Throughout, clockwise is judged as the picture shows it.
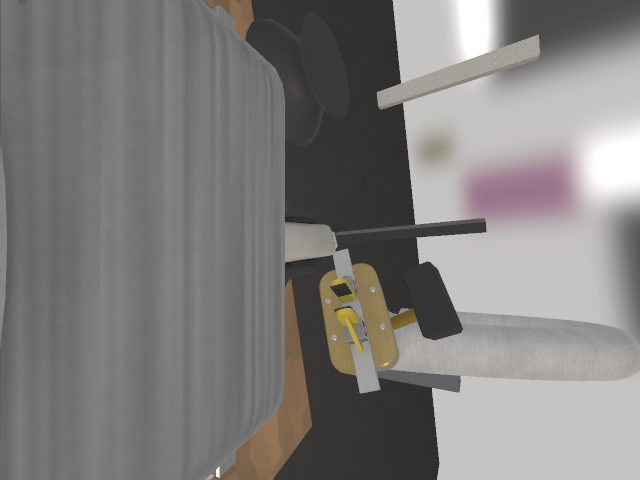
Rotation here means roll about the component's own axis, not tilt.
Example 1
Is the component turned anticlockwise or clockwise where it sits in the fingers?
anticlockwise

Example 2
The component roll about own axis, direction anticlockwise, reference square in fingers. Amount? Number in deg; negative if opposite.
+15

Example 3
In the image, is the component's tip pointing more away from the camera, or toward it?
away
